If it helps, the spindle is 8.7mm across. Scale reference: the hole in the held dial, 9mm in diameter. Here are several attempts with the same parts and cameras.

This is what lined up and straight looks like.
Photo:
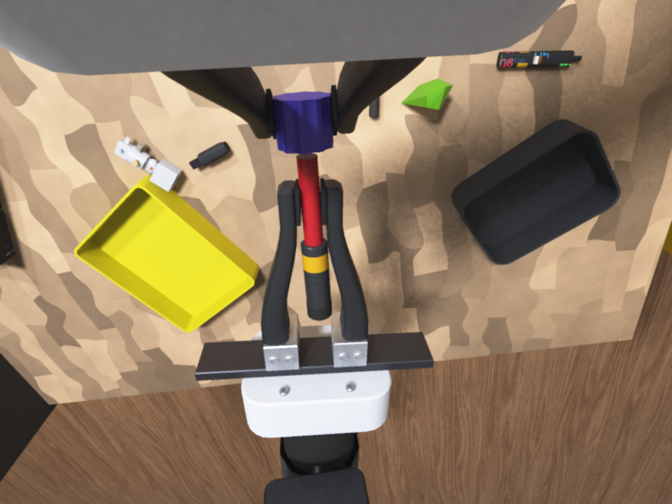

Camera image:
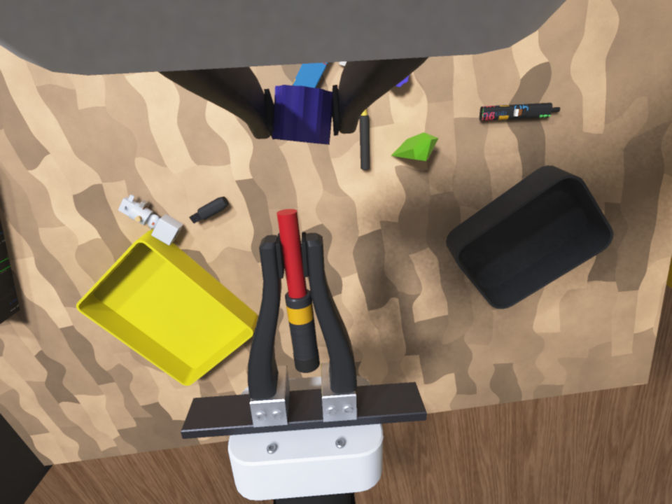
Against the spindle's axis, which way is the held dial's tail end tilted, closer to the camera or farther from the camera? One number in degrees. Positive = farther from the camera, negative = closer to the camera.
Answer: 6
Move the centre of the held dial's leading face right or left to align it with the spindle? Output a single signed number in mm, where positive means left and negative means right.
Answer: 9.3
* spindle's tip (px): (286, 211)

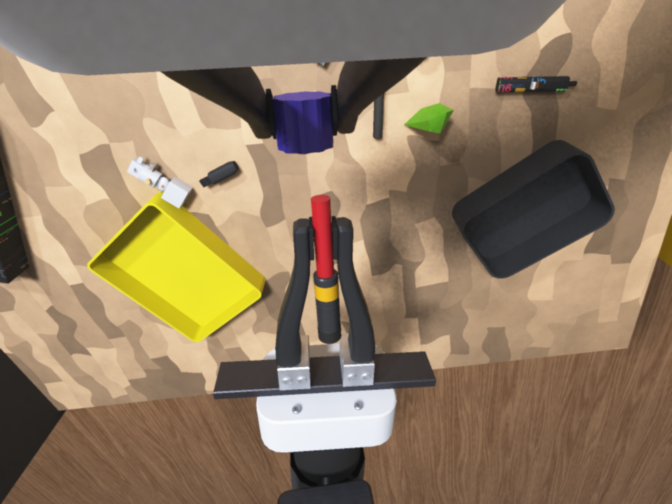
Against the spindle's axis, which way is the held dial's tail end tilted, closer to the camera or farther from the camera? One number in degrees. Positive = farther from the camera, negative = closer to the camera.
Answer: 0
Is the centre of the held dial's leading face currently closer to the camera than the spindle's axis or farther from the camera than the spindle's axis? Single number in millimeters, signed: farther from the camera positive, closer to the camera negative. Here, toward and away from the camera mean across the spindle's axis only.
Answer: -3.8
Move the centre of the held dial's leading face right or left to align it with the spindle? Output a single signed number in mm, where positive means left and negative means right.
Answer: -4.4
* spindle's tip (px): (320, 198)

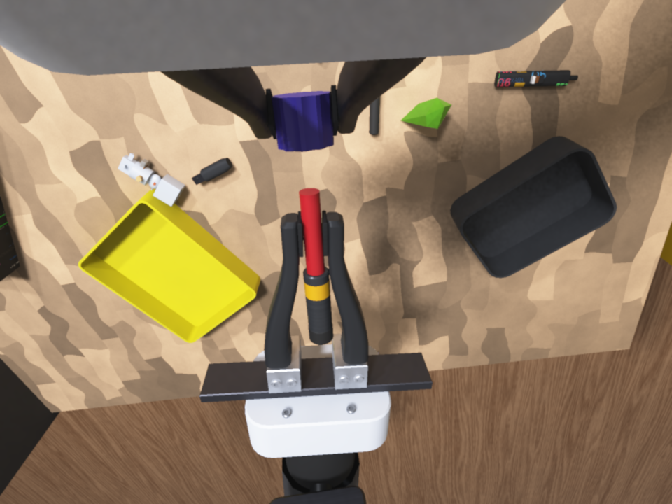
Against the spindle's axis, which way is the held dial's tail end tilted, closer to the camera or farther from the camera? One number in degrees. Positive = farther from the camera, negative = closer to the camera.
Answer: 3
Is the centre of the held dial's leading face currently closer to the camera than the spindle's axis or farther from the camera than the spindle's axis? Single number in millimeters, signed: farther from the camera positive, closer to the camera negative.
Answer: 1.7
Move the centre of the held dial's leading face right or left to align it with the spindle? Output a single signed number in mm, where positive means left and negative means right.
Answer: 0.4
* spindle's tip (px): (309, 191)

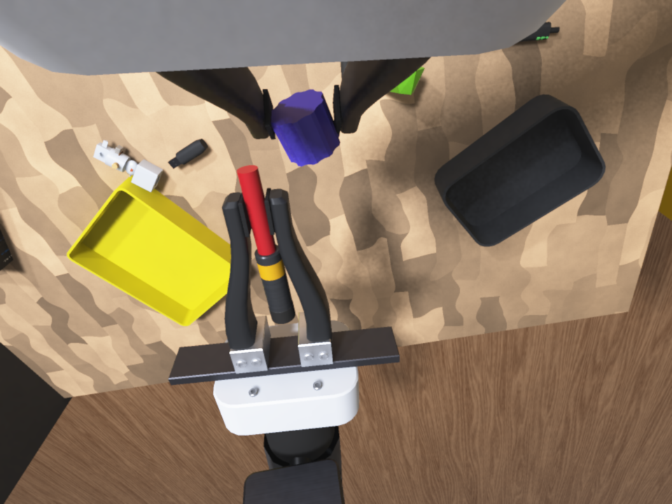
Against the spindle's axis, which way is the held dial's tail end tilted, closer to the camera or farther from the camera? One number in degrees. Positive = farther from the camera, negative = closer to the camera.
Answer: -12
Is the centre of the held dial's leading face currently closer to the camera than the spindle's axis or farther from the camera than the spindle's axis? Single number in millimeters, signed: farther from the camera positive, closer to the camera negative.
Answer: 0.2
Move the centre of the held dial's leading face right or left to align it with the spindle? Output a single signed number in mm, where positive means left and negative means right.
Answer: 28.4
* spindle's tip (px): (247, 169)
